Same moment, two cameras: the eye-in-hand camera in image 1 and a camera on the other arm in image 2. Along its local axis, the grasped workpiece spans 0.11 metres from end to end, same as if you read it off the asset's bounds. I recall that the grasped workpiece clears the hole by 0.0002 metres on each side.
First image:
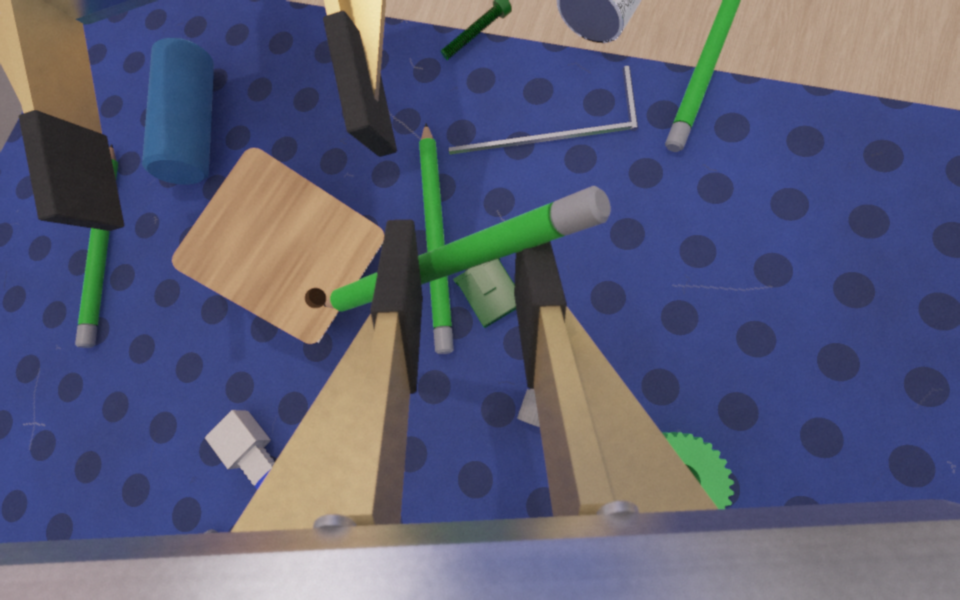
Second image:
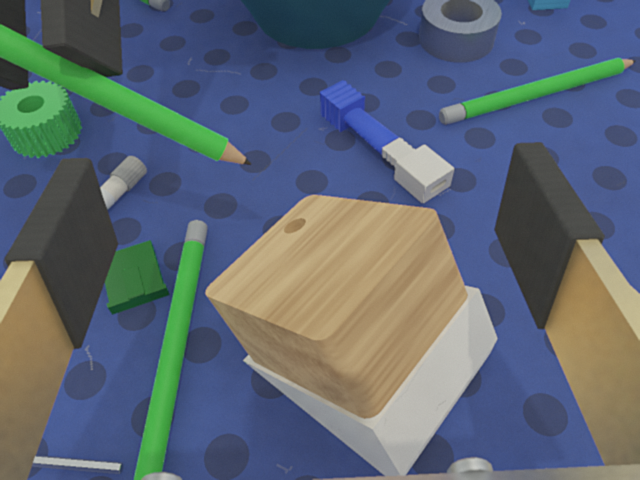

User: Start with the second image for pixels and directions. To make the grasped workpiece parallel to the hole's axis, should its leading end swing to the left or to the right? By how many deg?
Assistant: Left, 34 degrees
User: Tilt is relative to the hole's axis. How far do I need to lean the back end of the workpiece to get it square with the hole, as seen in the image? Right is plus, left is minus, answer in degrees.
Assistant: 34°
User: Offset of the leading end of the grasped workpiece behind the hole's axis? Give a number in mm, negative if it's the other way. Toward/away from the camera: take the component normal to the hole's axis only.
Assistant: 3.5
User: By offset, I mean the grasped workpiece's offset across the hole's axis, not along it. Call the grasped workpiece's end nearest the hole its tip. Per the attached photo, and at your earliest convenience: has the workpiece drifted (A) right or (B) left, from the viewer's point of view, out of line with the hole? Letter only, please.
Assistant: B
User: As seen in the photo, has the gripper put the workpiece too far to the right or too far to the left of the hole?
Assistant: It has put it too far to the left.
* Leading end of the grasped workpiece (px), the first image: (324,305)
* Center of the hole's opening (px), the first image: (315,298)
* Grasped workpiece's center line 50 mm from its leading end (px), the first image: (415,272)
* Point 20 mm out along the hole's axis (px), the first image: (313,300)
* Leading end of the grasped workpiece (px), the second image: (250,164)
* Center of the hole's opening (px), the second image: (294,225)
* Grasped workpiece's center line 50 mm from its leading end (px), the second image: (96,88)
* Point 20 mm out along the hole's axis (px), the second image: (268,177)
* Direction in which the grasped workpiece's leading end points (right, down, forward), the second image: [0.84, 0.38, 0.39]
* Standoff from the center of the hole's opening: 25.4 mm
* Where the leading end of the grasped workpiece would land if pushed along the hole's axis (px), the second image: (285,225)
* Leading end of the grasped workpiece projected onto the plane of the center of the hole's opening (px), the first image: (326,302)
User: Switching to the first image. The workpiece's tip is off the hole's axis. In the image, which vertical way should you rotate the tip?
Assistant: Up
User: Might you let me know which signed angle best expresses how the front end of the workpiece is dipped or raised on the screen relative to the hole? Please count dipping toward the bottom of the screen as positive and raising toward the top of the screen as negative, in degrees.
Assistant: +13°
